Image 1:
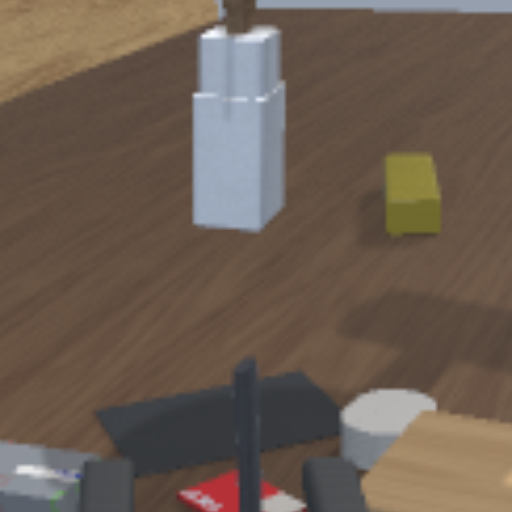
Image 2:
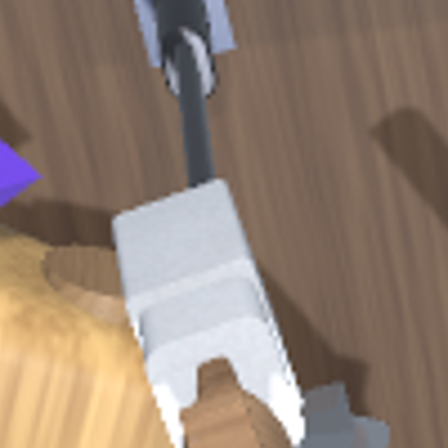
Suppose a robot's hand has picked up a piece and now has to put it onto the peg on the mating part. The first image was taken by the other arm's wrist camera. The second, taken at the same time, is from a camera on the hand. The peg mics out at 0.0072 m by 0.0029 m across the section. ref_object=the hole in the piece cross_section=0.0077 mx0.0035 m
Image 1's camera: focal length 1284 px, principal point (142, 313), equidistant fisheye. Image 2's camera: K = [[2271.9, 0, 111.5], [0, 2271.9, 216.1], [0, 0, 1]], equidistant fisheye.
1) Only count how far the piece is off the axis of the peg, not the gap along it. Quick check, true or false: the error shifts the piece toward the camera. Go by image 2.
True
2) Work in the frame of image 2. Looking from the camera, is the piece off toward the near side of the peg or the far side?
Near side
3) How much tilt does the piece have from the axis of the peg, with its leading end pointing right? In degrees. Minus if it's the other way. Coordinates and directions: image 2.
-3.0
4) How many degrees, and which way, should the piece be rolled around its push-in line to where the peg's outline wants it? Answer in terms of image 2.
5.4° clockwise.
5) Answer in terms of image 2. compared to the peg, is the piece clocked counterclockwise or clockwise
counterclockwise
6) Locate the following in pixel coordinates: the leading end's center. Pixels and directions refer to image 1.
(239, 215)
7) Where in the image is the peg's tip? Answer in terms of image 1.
(244, 364)
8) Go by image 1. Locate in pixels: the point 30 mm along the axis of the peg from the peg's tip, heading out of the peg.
(236, 206)
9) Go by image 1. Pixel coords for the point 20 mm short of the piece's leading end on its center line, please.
(240, 106)
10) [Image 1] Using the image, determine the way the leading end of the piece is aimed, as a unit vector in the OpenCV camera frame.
[0.02, 0.93, 0.36]
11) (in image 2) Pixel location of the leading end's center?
(193, 268)
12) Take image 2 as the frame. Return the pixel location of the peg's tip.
(206, 210)
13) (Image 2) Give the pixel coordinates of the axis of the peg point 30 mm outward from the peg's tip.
(219, 316)
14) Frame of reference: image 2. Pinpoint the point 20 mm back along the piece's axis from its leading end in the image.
(211, 342)
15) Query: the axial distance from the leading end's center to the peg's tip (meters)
0.0269
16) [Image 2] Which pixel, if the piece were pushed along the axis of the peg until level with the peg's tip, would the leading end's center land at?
(183, 177)
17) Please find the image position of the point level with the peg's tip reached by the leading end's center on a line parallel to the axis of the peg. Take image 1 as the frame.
(246, 354)
